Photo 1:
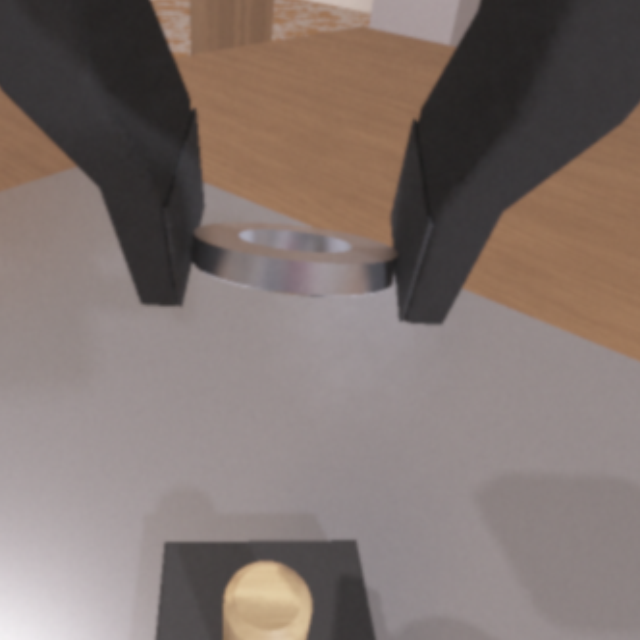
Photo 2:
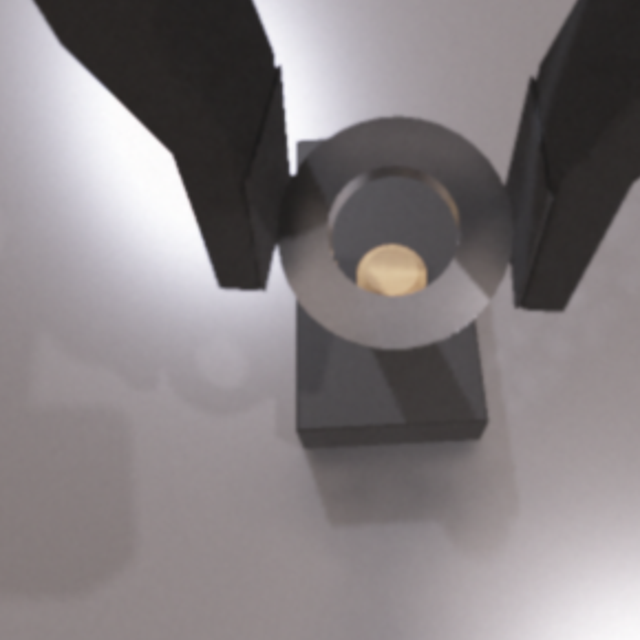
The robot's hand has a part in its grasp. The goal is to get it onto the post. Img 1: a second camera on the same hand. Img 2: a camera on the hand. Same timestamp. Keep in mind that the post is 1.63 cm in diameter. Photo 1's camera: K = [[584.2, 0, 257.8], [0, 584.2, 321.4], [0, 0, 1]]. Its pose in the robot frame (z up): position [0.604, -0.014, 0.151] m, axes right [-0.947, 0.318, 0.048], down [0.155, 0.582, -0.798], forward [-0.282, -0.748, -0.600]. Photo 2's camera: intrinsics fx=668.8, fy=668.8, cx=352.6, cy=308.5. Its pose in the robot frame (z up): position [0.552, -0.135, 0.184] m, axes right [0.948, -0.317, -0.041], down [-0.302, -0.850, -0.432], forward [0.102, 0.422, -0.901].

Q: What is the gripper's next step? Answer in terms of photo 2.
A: Tilt the part's upper end 2° to the right and 19° further from the camera, pivoting on its bottom. Move the part 25 mm further from the camera. Then slide it straight on.
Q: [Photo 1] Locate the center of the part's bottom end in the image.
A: (291, 269)
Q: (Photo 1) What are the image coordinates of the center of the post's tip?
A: (268, 596)
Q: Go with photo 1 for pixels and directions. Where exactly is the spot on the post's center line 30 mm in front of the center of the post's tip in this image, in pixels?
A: (280, 495)
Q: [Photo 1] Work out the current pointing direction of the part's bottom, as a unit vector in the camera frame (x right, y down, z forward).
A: [-0.10, 0.95, 0.31]
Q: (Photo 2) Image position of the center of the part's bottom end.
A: (394, 237)
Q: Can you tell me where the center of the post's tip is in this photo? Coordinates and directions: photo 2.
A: (391, 270)
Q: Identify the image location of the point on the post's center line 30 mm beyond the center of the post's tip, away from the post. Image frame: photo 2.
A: (393, 195)
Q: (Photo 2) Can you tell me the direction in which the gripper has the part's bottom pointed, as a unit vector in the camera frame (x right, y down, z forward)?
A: [0.09, 0.12, 0.99]
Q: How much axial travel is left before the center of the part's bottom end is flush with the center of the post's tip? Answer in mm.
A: 55 mm
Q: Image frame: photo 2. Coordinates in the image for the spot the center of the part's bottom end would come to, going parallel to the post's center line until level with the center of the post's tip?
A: (390, 371)
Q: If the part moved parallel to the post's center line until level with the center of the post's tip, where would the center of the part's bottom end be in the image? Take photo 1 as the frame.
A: (271, 484)
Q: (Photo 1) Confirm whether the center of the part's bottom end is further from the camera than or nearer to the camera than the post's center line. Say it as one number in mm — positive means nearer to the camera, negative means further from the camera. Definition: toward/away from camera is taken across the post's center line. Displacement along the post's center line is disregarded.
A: -25
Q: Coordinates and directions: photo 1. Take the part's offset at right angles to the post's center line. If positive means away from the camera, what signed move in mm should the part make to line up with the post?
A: -25 mm
